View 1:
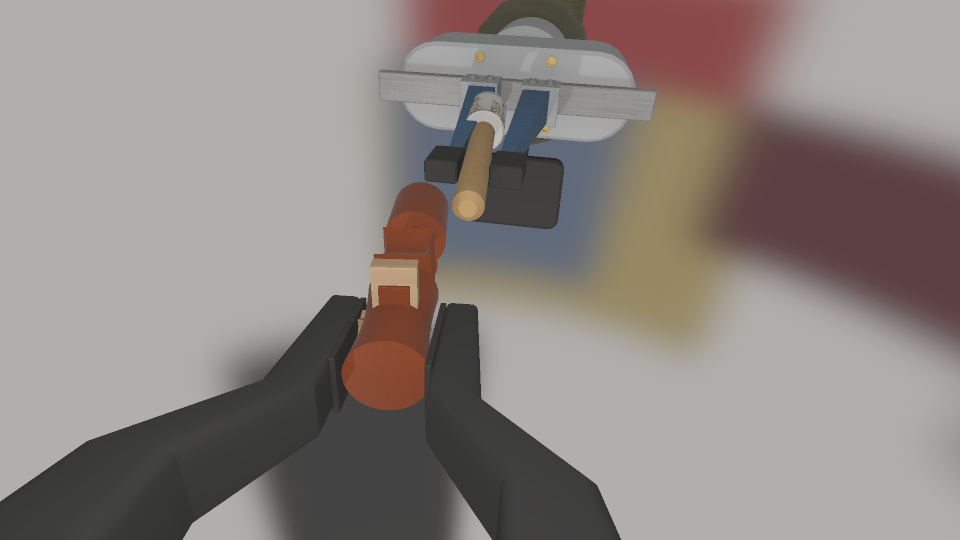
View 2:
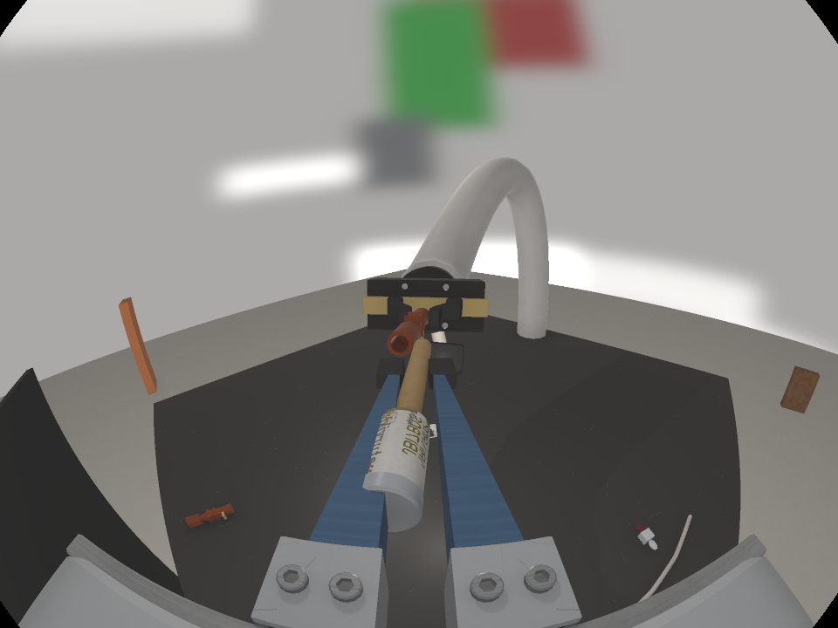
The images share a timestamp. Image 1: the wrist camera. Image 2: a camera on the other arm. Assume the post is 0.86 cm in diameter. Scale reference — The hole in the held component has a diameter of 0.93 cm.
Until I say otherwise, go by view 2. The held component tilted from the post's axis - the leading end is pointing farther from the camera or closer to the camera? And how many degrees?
1° closer
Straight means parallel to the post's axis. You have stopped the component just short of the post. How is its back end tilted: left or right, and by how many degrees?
Right, 6°
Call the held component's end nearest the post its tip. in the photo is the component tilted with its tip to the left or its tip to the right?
left
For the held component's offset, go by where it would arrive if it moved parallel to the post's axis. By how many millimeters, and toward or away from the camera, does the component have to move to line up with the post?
3.6 mm toward the camera.
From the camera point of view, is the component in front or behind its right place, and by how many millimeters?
Behind, 3.6 mm
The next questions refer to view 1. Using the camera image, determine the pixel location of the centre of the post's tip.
[467, 208]
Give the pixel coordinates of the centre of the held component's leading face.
[421, 207]
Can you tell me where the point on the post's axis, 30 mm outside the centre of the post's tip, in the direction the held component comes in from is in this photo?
[455, 268]
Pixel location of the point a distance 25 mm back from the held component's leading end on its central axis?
[412, 250]
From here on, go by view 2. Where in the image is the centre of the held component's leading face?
[399, 344]
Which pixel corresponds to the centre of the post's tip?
[422, 345]
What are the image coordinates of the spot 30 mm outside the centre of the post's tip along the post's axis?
[426, 327]
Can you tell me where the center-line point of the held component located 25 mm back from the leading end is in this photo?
[410, 331]
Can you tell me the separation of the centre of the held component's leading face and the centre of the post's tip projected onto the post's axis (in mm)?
1.3
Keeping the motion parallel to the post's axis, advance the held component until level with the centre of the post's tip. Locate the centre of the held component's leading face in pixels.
[399, 345]
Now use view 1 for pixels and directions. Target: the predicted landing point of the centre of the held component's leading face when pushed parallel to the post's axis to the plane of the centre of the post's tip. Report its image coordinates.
[422, 205]
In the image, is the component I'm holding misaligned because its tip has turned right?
No
